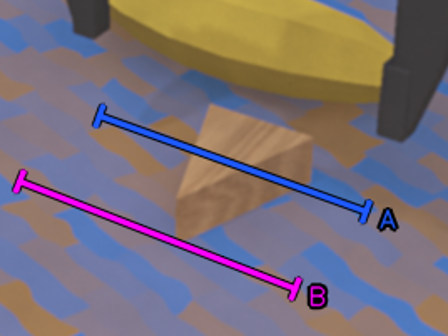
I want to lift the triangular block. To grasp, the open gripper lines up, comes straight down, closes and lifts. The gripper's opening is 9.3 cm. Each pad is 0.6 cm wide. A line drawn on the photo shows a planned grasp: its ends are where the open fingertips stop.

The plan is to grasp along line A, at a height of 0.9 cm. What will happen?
It's held firmly, and lifts cleanly.
